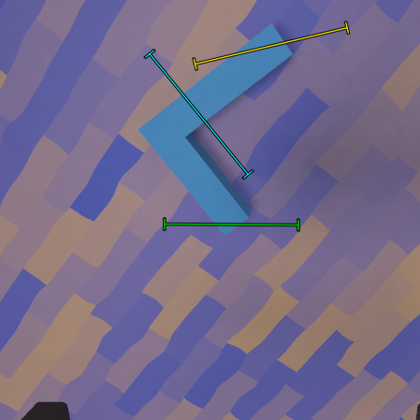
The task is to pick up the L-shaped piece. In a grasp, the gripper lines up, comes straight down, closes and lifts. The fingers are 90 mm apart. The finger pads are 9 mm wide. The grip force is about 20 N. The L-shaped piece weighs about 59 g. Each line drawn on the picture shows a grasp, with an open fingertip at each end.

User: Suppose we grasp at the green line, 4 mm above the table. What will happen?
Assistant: A finger catches its edge, and pushes it aside.
